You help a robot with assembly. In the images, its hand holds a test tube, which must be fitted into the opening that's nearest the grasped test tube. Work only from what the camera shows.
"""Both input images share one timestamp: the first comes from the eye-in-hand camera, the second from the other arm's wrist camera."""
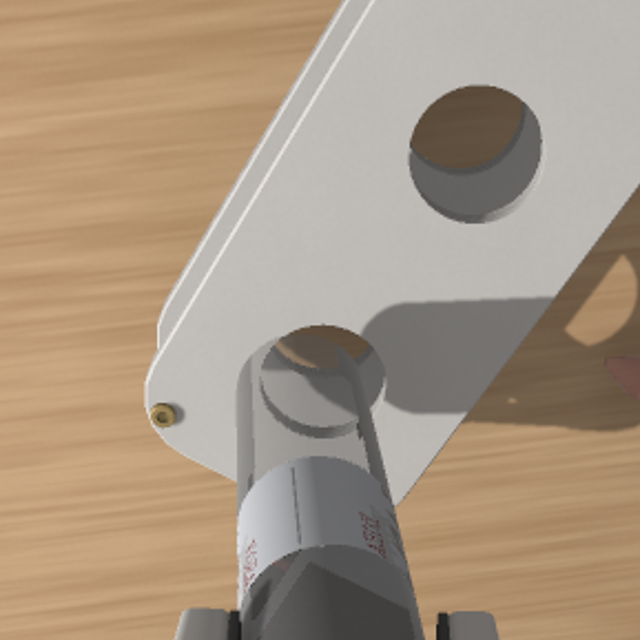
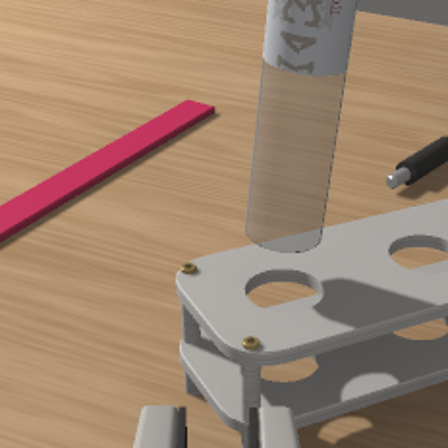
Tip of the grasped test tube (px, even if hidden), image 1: (300, 392)
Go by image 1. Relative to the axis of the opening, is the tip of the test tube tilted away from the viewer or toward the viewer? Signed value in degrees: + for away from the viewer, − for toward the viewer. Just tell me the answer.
+6
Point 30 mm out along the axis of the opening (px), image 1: (325, 477)
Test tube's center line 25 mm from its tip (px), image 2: (294, 144)
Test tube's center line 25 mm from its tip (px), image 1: (309, 460)
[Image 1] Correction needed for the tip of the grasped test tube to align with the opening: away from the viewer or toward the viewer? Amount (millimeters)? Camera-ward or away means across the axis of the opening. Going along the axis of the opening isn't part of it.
Away, 4.6 mm
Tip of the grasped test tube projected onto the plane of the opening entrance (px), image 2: (281, 277)
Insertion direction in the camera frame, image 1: [-0.11, -0.59, 0.80]
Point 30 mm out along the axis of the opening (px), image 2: (287, 185)
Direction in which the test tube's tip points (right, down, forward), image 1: [-0.16, -0.51, 0.85]
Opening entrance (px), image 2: (284, 289)
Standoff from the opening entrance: 12.4 mm
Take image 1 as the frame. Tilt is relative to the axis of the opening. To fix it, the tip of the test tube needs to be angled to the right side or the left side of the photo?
It needs to be angled to the right side.
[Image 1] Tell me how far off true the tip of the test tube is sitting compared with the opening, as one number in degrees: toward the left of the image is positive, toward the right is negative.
3°
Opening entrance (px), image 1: (323, 383)
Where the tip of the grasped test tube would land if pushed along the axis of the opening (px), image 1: (301, 357)
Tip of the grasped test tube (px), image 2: (282, 236)
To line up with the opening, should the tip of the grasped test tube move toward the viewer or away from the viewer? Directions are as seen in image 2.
Toward
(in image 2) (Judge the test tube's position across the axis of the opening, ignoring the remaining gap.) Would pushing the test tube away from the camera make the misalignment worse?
Yes
